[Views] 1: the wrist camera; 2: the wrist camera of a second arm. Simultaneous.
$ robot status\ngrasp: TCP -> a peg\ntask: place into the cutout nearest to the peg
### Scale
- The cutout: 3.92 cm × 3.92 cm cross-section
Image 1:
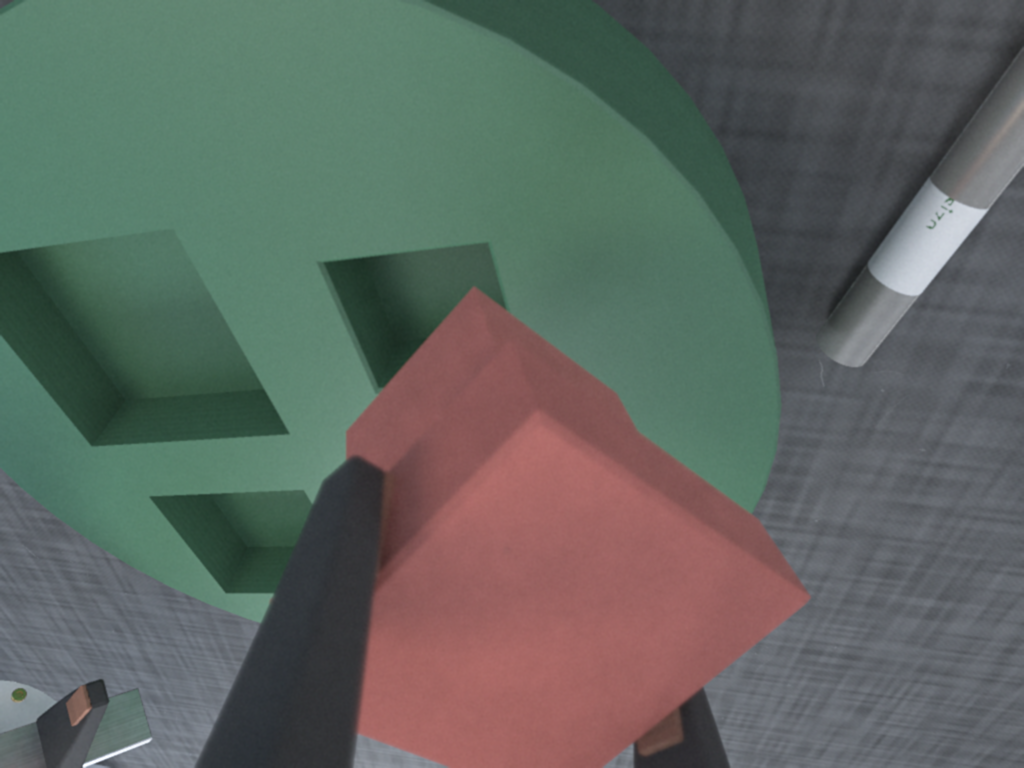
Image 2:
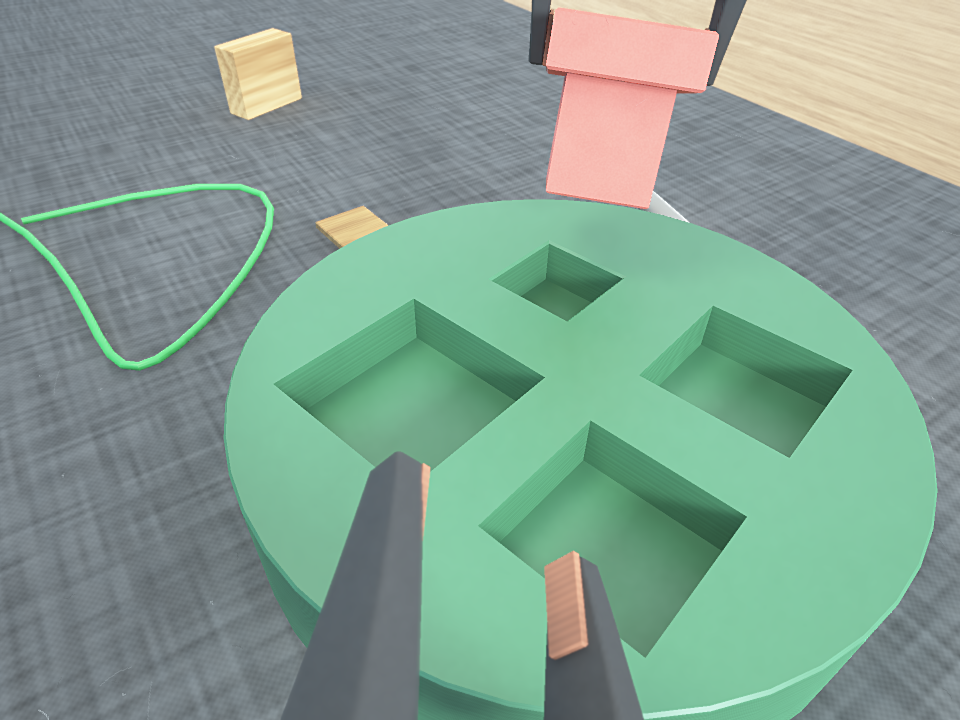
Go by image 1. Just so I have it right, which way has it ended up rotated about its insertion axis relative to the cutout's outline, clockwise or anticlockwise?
Anticlockwise

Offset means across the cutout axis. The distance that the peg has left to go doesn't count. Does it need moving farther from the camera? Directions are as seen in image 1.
Yes.

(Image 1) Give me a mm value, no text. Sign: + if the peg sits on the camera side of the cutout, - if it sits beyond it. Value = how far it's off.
9

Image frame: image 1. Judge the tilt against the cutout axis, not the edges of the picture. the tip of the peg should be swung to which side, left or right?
right

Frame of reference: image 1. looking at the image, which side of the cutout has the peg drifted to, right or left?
right

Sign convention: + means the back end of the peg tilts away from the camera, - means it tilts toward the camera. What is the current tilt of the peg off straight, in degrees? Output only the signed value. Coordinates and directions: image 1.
-16
